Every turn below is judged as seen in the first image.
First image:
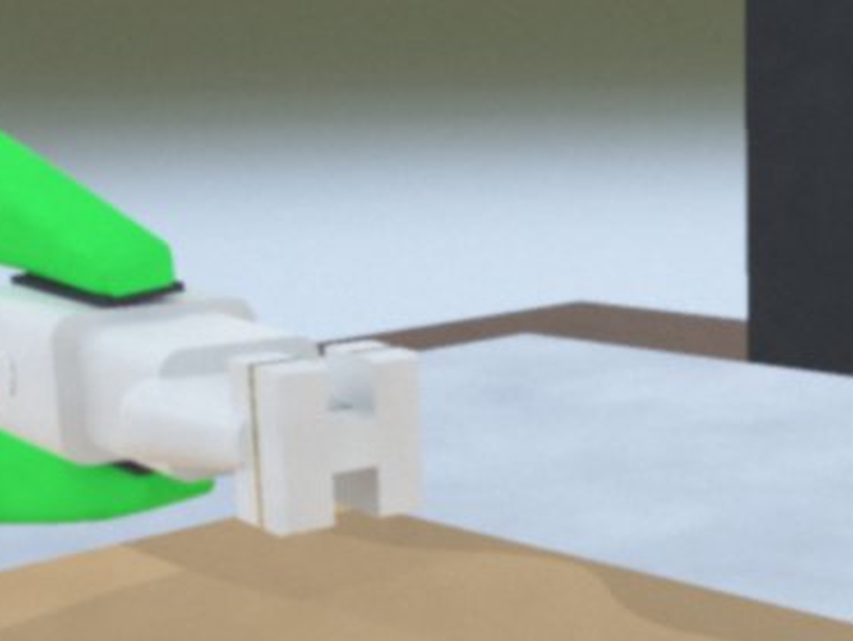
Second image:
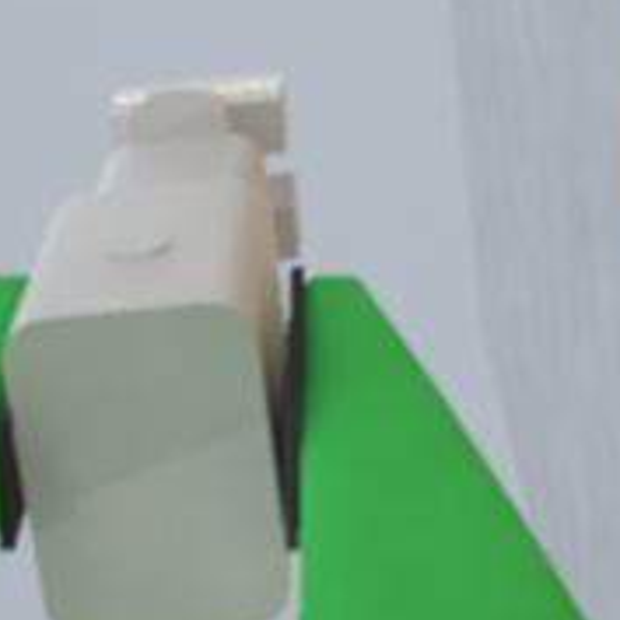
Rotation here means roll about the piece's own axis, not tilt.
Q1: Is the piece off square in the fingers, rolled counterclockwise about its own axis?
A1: no
